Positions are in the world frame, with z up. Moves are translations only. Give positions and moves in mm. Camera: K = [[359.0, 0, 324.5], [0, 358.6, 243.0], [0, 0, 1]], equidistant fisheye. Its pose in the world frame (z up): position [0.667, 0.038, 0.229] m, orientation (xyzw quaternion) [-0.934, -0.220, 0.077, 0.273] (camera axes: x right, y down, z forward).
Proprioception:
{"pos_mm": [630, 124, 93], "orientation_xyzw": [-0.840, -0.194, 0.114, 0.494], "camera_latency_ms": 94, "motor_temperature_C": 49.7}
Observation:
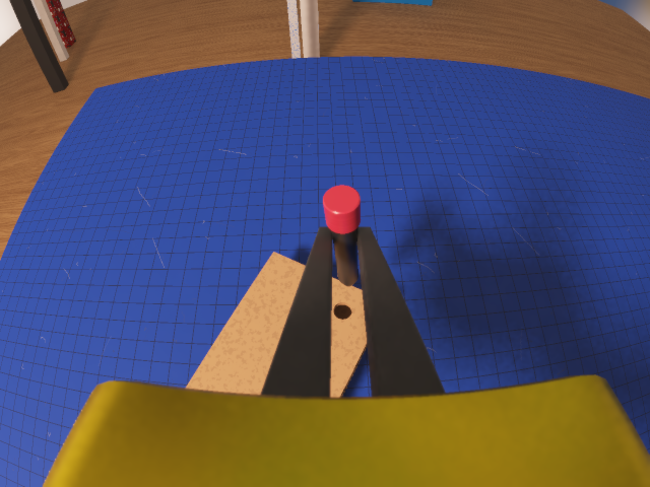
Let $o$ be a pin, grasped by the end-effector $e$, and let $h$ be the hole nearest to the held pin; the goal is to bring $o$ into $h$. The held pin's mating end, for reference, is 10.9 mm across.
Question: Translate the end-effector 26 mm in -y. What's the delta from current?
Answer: [0, -26, 0]

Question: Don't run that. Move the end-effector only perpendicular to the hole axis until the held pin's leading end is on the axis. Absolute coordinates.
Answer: [630, 118, 93]
